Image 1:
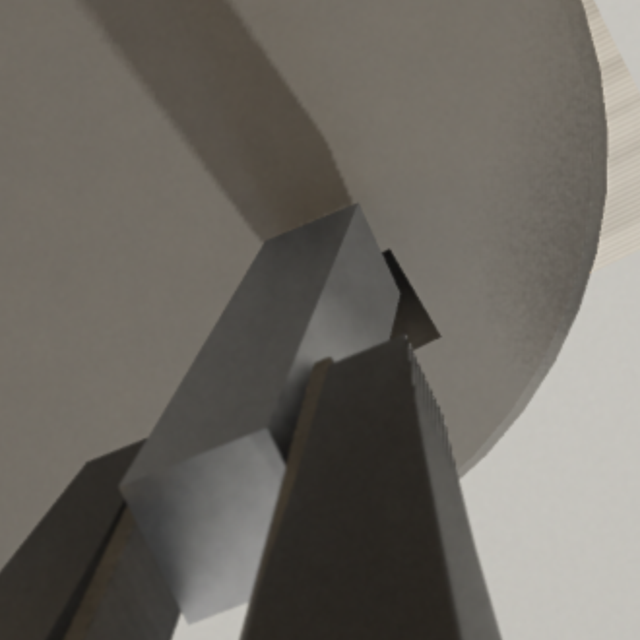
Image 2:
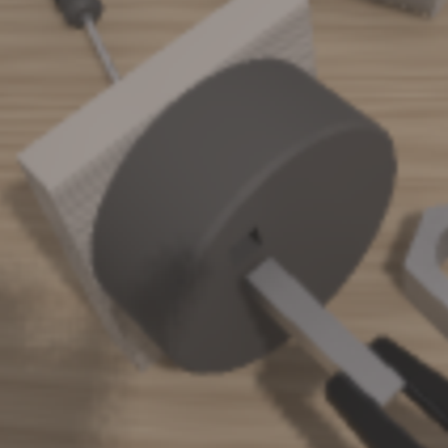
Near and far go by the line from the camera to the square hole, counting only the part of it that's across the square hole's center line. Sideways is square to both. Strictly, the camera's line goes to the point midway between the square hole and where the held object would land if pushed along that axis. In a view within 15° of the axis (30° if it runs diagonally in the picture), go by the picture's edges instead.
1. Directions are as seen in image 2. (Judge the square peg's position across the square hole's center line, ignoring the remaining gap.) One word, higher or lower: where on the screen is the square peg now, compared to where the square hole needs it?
lower

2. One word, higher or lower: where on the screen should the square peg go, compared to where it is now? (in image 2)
higher

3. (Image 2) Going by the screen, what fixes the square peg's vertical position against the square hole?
Bring it higher

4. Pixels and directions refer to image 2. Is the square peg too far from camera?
Yes

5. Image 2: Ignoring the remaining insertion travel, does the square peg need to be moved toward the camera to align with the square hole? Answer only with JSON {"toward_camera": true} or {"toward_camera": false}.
{"toward_camera": true}

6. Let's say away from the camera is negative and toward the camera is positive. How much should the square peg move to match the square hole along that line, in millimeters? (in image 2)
+6.4 mm

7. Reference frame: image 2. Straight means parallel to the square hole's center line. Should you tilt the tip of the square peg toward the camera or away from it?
away

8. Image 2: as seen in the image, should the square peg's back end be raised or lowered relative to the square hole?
it should be raised.

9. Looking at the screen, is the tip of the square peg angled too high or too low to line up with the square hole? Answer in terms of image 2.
Too high
